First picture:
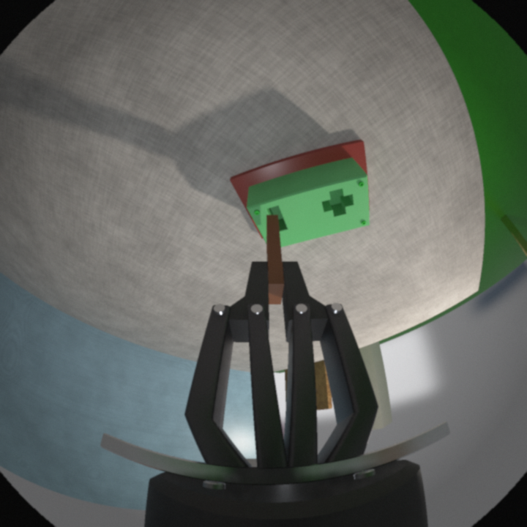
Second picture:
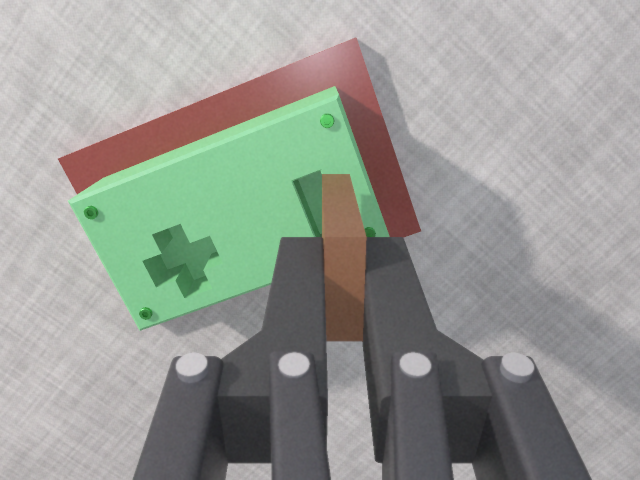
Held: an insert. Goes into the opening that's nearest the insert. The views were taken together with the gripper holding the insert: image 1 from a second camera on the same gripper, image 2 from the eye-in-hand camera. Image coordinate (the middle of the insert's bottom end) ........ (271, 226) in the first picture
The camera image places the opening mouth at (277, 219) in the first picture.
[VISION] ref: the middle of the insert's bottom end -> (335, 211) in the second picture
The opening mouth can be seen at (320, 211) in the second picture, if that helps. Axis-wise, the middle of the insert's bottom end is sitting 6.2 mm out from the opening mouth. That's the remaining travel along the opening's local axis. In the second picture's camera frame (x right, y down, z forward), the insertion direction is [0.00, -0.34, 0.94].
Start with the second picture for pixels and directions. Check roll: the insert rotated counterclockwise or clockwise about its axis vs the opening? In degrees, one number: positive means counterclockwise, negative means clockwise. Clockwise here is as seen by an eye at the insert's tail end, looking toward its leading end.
-21
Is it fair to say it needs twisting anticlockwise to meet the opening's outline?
Yes
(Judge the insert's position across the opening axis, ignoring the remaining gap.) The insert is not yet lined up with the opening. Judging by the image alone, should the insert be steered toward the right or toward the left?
Toward the left
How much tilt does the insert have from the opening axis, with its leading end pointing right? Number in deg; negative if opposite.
0
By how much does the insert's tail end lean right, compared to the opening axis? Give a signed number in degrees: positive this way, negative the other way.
0
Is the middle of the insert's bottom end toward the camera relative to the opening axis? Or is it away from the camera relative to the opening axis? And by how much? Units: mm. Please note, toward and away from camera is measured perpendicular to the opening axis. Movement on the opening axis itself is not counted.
1.4 mm toward
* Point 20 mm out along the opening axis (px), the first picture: (278, 238)
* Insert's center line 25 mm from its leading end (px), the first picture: (273, 253)
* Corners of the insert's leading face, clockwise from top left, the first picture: (266, 214), (277, 214), (276, 238), (266, 238)
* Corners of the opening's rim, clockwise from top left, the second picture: (292, 181), (320, 171), (347, 240), (320, 249)
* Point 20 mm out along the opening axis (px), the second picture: (321, 233)
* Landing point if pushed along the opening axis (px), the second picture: (334, 205)
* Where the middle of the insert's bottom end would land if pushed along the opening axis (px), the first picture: (271, 221)
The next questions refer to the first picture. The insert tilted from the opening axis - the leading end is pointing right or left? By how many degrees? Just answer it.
0 degrees
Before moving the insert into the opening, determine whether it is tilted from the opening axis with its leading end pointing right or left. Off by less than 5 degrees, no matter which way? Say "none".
none
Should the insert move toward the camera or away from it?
toward
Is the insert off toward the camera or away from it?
away
